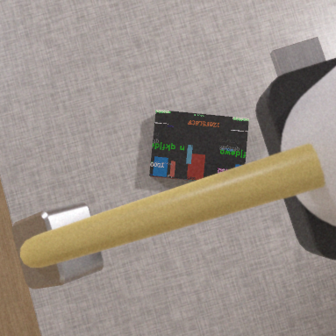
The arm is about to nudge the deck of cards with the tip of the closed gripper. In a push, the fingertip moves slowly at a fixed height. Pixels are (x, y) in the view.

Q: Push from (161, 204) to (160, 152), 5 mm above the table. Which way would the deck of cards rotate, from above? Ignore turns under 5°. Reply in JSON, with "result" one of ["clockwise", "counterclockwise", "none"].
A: {"result": "clockwise"}
